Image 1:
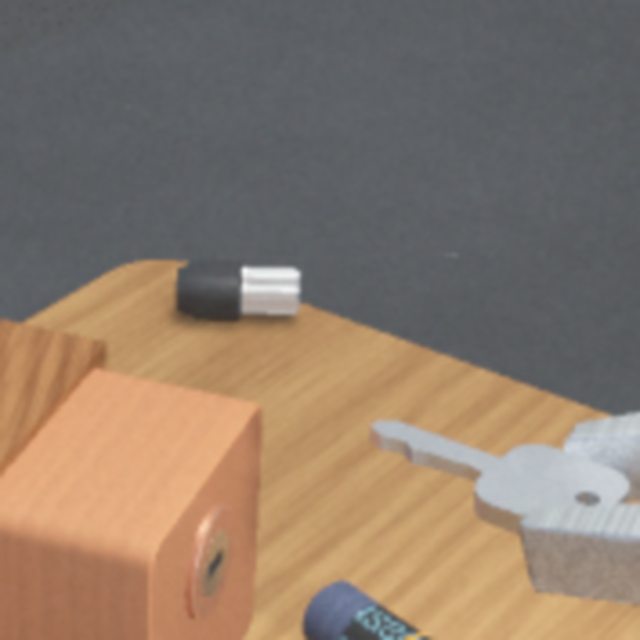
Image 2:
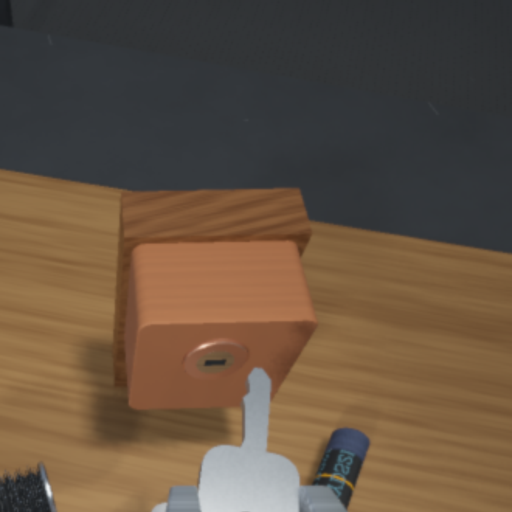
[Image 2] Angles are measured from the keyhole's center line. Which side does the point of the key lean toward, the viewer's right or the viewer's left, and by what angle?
The viewer's right, 13°
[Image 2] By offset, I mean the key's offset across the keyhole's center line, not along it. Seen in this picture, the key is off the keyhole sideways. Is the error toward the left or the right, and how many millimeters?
Toward the right, 10.6 mm
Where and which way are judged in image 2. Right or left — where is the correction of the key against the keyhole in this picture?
Left
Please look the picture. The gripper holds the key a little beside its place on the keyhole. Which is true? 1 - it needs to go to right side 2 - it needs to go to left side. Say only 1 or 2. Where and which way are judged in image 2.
2
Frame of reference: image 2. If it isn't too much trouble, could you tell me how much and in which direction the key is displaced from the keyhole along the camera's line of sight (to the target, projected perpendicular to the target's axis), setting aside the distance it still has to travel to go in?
32.5 mm toward the camera
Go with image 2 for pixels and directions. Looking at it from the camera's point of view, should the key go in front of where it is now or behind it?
behind
